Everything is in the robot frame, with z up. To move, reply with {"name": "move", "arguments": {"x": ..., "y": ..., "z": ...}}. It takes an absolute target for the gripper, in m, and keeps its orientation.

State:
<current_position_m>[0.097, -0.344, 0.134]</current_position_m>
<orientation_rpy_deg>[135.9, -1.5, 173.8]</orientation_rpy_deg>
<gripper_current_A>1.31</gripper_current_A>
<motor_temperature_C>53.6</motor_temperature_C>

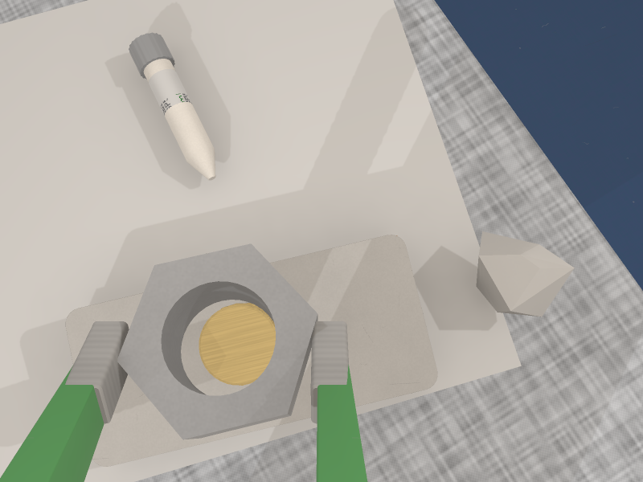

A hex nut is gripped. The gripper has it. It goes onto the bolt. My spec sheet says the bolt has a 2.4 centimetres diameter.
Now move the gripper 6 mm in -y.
{"name": "move", "arguments": {"x": 0.097, "y": -0.350, "z": 0.134}}
